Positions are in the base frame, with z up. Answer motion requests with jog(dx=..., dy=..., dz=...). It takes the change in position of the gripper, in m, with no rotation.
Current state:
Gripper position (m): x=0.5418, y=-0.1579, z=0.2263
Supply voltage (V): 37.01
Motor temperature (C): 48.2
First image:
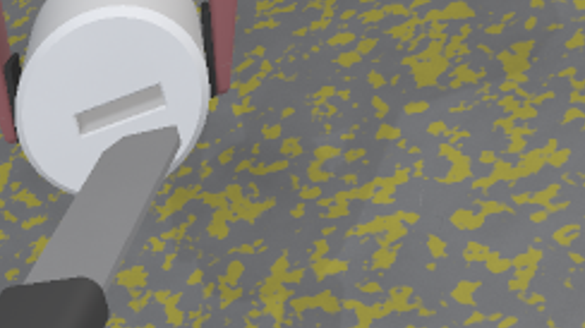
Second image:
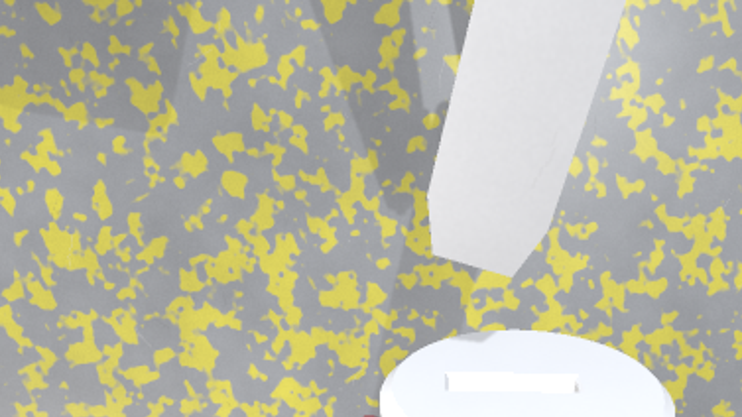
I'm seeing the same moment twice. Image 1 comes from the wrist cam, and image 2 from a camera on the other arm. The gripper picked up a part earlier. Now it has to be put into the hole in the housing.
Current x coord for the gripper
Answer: 0.5418 m
